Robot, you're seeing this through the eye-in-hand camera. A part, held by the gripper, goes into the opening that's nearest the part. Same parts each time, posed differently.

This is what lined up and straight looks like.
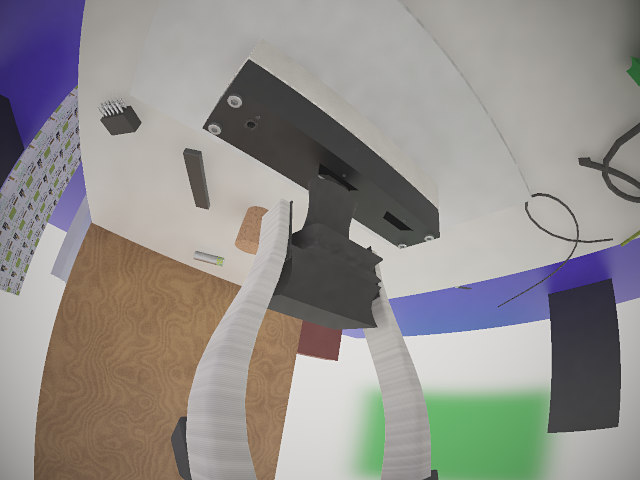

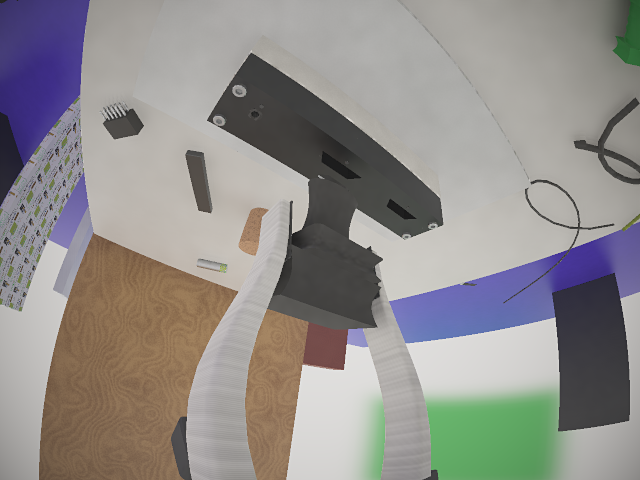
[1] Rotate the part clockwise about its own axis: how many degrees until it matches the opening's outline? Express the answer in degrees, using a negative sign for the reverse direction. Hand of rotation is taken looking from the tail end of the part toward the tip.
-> -1
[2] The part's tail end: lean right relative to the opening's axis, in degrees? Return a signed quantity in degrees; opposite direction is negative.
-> -2
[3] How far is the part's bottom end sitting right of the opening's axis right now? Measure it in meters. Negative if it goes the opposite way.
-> -0.0009
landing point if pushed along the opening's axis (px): (337, 169)
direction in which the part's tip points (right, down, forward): [0.16, -0.88, 0.44]

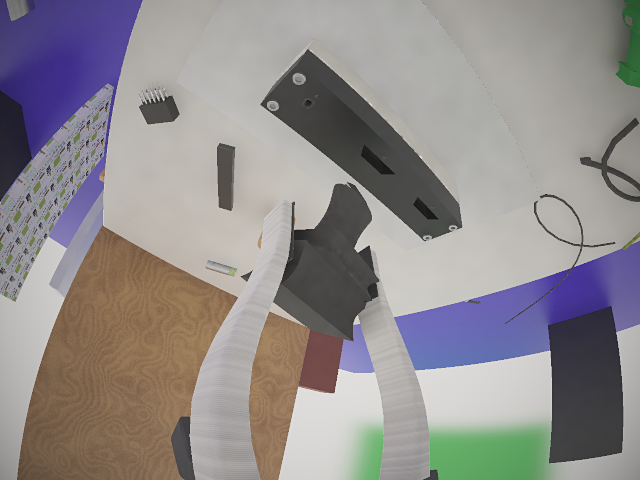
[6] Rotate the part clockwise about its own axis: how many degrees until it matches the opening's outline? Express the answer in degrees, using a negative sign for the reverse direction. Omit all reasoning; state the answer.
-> -12
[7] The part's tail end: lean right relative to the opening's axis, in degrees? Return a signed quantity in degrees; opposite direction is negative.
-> -15
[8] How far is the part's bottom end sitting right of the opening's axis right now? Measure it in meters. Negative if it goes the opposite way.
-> -0.0077
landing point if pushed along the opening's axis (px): (362, 163)
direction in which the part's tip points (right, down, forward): [0.42, -0.79, 0.44]

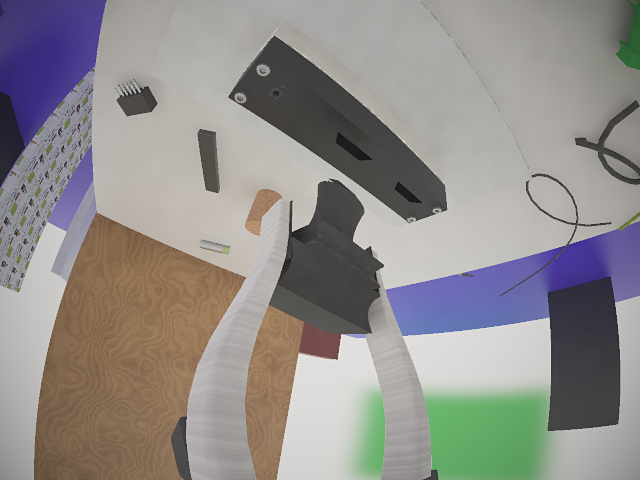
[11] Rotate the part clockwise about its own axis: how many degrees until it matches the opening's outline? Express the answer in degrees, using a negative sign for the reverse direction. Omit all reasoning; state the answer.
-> 0
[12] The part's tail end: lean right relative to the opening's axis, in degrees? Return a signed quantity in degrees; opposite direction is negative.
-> -6
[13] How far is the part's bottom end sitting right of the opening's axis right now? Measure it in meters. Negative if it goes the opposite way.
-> -0.0009
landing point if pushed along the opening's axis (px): (349, 156)
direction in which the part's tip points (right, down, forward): [0.26, -0.83, 0.49]

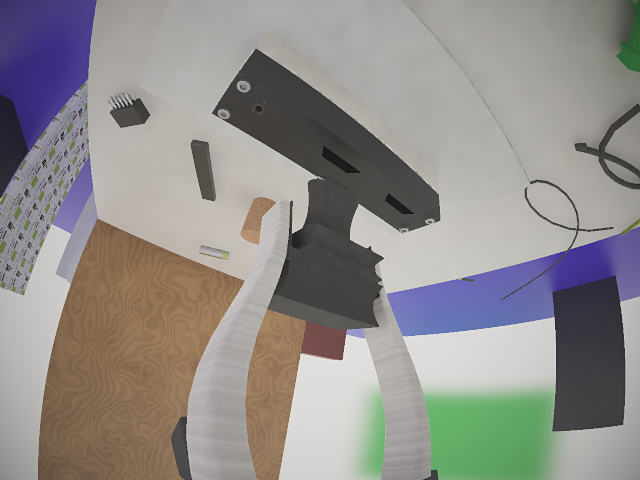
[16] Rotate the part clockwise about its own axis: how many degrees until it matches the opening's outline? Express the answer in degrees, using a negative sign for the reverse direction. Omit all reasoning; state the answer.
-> 3
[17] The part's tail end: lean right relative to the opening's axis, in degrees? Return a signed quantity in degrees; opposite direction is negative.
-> 0
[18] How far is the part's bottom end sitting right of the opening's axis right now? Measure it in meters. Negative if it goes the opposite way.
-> 0.0001
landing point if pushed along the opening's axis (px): (339, 162)
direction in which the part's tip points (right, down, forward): [0.16, -0.88, 0.44]
